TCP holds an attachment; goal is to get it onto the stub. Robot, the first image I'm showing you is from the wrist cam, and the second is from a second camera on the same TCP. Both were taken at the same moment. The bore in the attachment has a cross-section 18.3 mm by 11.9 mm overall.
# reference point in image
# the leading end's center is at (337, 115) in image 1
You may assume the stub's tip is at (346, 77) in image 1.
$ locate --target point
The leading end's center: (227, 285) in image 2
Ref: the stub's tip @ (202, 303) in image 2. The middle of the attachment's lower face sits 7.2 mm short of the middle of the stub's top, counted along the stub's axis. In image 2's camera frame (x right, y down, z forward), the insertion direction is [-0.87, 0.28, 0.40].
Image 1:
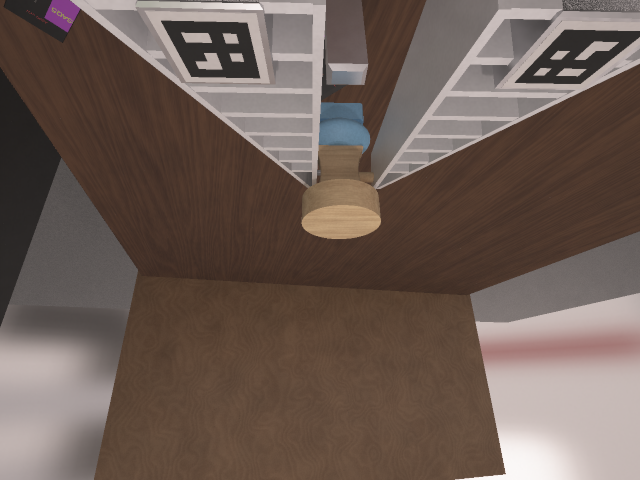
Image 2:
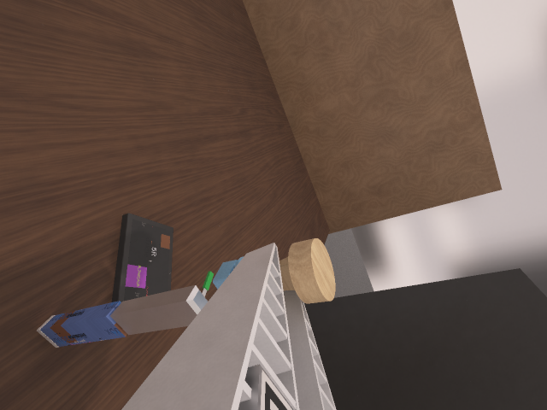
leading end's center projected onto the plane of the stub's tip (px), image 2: (216, 287)
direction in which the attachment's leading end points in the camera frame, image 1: [0.00, -0.90, 0.43]

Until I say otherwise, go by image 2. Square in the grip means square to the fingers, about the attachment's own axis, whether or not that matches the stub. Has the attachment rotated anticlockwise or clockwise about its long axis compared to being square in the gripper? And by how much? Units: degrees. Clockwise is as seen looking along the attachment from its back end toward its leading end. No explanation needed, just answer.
0°
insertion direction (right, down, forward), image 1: [-0.02, -0.92, 0.40]
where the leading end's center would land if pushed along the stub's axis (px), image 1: (336, 103)

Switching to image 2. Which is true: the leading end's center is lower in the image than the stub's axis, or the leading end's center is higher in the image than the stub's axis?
higher

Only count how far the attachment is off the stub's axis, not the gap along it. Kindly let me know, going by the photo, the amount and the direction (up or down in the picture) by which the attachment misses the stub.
Up, 6.7 mm

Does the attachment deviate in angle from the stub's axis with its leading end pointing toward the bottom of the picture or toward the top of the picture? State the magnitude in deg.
up, 2°

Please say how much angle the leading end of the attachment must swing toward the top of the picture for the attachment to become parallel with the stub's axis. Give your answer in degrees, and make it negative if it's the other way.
-2
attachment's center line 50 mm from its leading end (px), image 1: (340, 209)

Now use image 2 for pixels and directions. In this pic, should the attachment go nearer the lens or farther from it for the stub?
Nearer
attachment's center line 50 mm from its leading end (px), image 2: (311, 271)
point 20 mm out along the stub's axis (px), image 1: (349, 113)
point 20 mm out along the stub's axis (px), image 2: (234, 297)

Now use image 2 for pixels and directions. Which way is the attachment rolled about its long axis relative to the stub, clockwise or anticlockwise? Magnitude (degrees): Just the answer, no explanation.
anticlockwise, 1°

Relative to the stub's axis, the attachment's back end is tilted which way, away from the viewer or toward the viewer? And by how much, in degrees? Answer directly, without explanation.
toward, 1°

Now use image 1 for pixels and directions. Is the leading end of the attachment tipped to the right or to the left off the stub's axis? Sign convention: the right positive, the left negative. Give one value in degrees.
0

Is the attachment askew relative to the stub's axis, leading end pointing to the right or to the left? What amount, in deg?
0°
